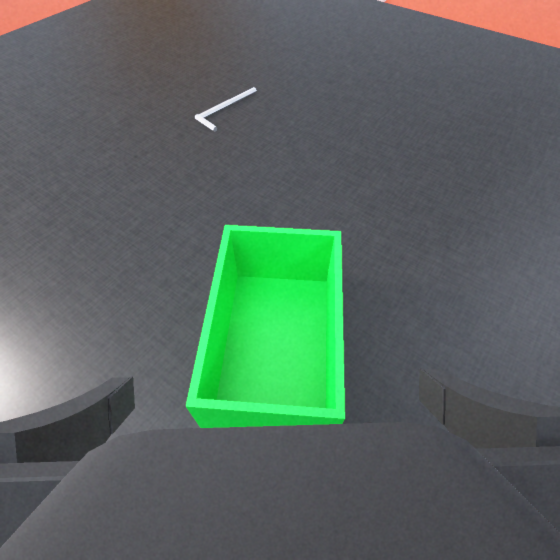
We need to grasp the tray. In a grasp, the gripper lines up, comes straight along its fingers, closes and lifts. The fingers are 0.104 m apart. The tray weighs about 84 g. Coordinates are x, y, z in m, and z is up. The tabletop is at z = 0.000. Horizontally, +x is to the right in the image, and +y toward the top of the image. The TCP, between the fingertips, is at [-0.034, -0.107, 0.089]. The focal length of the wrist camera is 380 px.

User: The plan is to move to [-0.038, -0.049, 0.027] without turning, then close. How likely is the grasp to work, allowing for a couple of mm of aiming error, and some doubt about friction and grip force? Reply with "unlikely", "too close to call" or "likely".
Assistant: likely
